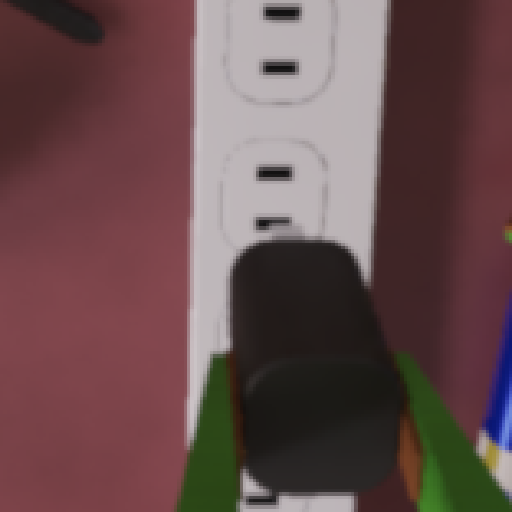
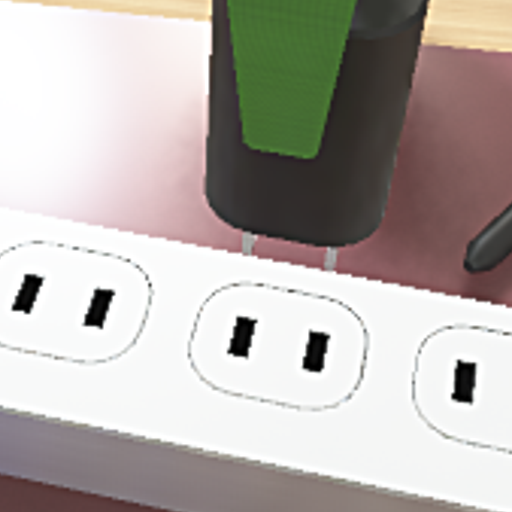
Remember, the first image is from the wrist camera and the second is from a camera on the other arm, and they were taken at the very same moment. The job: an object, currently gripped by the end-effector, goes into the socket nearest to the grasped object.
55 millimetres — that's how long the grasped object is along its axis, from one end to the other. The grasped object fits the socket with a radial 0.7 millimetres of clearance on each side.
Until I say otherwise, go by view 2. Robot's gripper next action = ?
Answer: It's lined up and straight, so push it straight in.
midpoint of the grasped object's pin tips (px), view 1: (285, 254)
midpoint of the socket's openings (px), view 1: (274, 199)
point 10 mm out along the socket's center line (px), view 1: (278, 219)
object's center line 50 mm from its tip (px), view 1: (317, 411)
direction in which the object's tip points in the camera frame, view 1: [-0.03, -0.28, 0.96]
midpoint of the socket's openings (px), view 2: (279, 344)
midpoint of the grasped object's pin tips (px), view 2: (290, 248)
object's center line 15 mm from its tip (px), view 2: (299, 182)
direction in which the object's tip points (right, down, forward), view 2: [-0.04, 0.62, 0.78]
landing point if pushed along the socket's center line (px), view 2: (278, 344)
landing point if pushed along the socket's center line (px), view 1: (274, 199)
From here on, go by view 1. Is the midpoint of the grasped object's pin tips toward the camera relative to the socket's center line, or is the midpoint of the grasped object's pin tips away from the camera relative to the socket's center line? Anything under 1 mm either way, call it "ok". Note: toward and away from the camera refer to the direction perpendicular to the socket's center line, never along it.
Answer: ok
